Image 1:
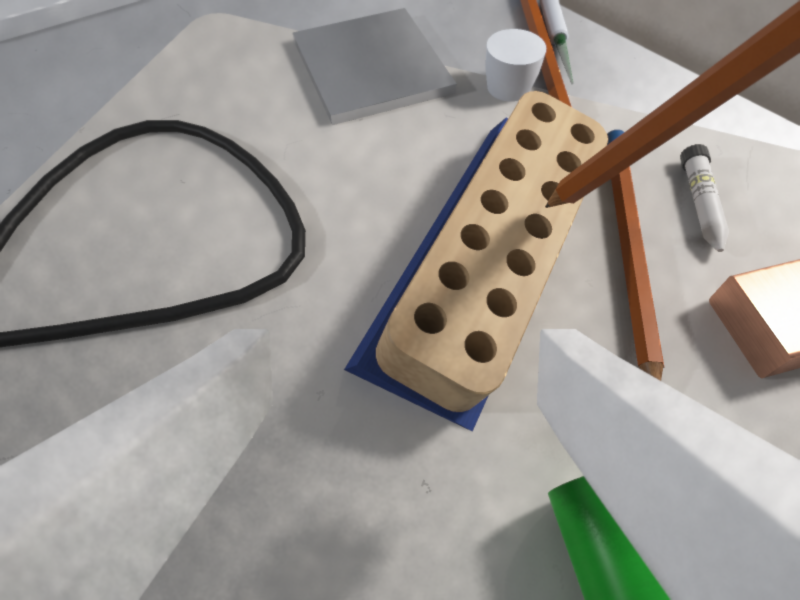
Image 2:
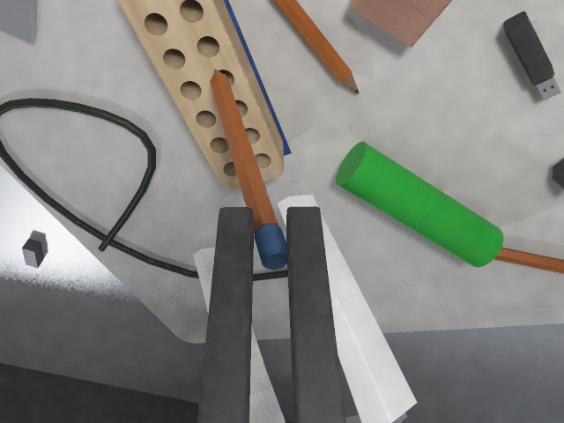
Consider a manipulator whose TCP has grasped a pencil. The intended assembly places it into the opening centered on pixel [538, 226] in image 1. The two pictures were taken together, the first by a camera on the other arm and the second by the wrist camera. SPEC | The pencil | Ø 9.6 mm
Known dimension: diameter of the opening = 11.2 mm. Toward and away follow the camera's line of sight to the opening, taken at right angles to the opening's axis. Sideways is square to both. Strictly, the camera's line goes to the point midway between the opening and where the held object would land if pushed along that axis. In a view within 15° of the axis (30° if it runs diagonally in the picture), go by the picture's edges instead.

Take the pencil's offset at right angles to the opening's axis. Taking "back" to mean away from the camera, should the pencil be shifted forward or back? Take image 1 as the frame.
forward
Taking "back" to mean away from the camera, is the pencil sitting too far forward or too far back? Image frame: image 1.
too far back
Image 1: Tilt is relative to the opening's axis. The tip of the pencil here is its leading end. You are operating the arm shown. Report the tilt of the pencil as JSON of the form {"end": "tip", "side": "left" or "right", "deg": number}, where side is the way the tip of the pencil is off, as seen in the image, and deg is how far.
{"end": "tip", "side": "left", "deg": 12}
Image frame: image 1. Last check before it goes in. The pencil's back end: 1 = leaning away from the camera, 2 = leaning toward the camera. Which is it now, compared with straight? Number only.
2
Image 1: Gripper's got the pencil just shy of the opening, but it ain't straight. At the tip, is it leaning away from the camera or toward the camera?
Away
